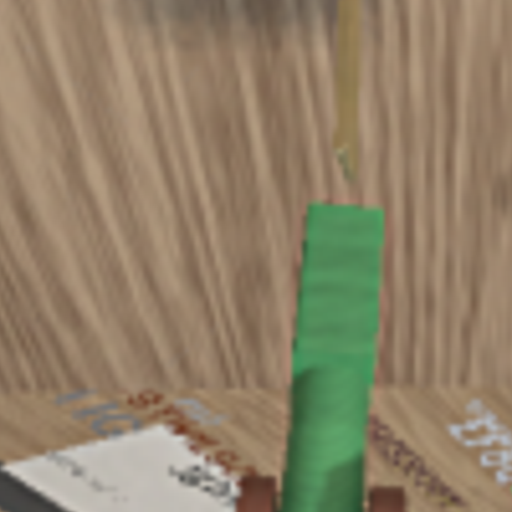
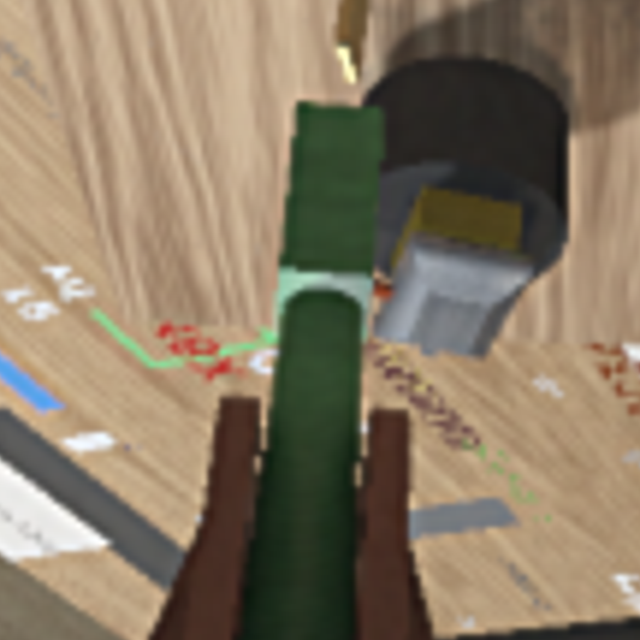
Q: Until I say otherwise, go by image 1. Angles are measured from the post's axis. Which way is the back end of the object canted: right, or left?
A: It's canted left.

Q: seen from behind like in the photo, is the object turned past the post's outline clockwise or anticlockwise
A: clockwise

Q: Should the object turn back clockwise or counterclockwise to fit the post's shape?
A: counterclockwise
